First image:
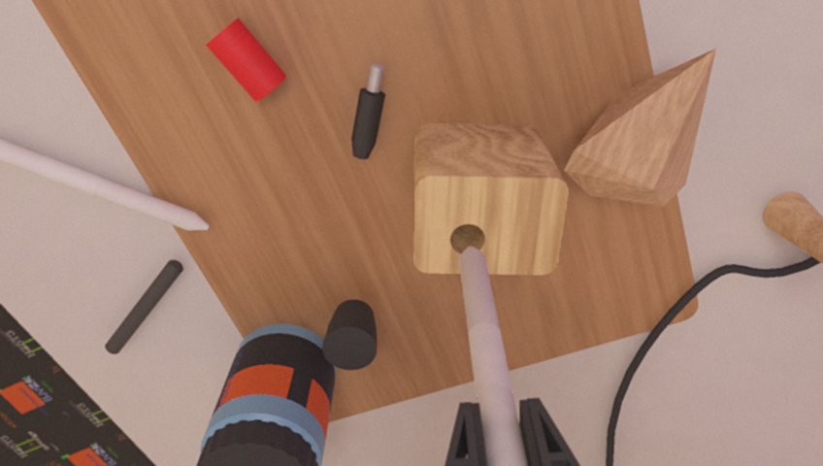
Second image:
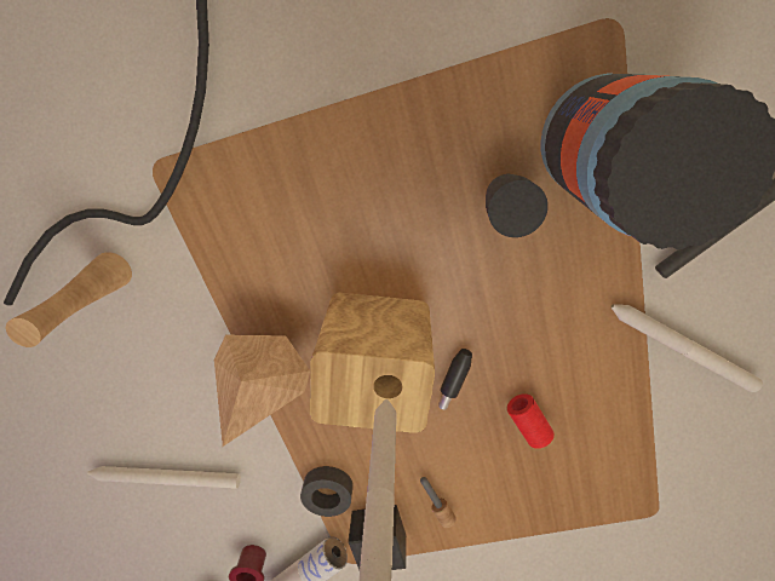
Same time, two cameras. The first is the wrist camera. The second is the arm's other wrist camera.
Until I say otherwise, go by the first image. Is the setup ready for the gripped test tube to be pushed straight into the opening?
Yes. It's lined up and straight, so slide it straight in.
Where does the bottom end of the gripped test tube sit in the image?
x=470, y=248
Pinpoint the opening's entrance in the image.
x=467, y=239
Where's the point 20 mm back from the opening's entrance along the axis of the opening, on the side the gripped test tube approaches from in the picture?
x=472, y=269
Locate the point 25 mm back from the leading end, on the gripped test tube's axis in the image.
x=477, y=289
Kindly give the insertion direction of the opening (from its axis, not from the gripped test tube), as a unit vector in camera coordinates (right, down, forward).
[0.00, -0.47, 0.88]
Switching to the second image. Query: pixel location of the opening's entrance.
x=387, y=387
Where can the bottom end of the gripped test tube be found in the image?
x=386, y=401
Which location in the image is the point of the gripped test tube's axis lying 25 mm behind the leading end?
x=383, y=446
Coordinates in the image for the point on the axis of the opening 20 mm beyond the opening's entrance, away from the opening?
x=385, y=419
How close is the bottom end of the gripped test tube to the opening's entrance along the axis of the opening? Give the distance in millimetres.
8 mm
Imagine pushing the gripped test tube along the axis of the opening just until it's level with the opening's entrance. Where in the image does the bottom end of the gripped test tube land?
x=387, y=388
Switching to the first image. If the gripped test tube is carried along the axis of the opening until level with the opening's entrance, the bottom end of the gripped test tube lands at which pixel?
x=468, y=237
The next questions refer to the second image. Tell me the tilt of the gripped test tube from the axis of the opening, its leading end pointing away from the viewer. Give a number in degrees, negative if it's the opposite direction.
0
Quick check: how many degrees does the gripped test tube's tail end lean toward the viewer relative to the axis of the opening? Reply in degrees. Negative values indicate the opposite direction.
0
